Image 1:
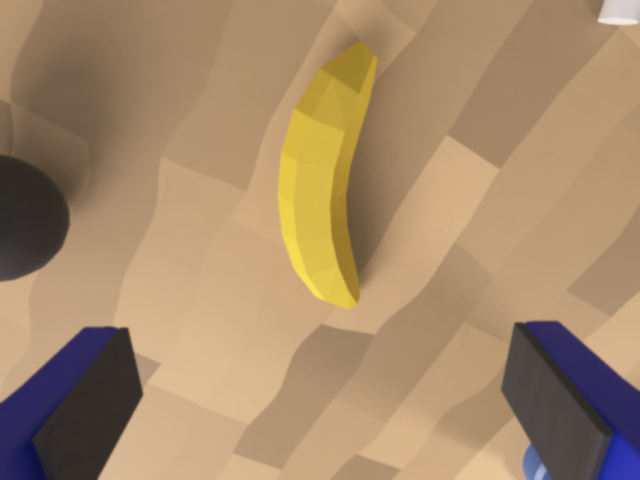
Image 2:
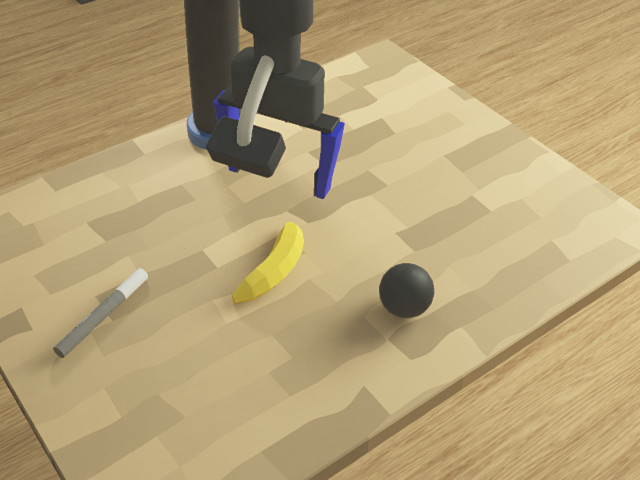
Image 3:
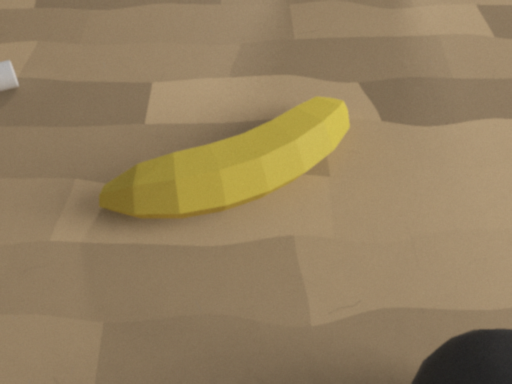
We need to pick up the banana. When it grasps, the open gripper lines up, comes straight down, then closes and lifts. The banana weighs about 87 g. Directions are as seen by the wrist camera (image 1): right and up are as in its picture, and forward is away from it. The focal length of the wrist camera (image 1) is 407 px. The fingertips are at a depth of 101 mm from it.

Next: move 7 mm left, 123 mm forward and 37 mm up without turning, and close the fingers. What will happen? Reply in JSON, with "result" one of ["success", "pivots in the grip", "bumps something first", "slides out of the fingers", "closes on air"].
{"result": "success"}

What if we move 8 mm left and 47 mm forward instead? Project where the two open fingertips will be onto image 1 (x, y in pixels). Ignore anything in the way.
[174, 322] and [426, 319]
